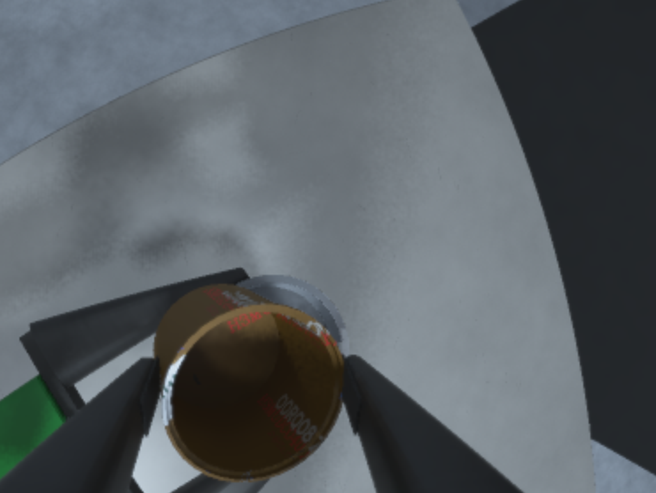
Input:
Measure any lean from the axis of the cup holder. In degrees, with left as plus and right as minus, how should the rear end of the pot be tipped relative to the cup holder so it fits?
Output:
+13°
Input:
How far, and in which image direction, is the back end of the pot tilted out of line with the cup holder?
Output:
13° to the right
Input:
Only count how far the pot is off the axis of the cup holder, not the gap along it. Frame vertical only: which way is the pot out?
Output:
Toward the top
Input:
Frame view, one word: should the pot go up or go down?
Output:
down
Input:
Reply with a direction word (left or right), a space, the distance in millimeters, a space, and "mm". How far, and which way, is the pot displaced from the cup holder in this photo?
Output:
left 20.5 mm
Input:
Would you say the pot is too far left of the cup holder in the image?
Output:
Yes
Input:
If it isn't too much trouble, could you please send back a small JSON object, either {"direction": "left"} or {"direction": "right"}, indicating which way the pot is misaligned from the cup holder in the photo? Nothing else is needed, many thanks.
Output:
{"direction": "left"}
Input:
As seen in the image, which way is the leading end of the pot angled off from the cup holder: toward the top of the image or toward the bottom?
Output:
top
